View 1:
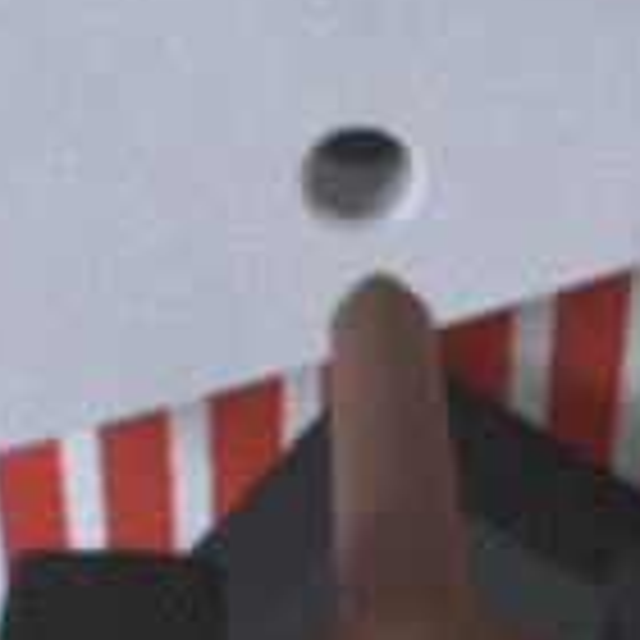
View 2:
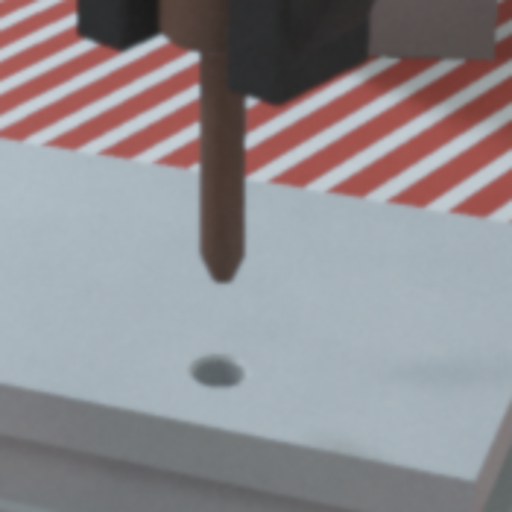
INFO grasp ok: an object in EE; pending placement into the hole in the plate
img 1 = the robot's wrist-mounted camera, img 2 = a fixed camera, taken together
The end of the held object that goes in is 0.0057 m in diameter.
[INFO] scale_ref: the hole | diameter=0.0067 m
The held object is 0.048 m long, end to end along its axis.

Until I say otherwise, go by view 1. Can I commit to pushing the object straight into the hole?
Yes. It's lined up and straight, so slide it straight in.
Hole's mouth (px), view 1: (362, 179)
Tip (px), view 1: (379, 295)
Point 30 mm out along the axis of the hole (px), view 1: (383, 478)
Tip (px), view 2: (222, 277)
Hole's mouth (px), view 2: (219, 370)
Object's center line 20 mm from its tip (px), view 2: (222, 134)
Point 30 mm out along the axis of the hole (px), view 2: (218, 162)
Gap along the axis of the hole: 13.8 mm
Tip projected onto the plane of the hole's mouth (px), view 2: (222, 371)
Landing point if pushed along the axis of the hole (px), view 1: (369, 177)
